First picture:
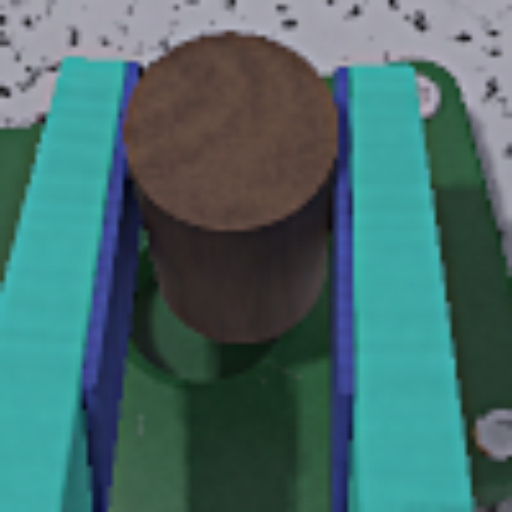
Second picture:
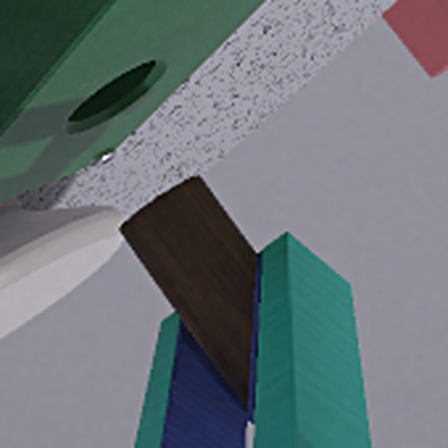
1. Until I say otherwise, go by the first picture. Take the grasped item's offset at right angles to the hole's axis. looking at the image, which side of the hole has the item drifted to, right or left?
right

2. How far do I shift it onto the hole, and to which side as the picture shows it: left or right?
4.3 mm to the left

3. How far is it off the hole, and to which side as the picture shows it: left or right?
4.3 mm to the right

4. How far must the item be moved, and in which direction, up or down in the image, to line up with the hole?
1.0 mm up
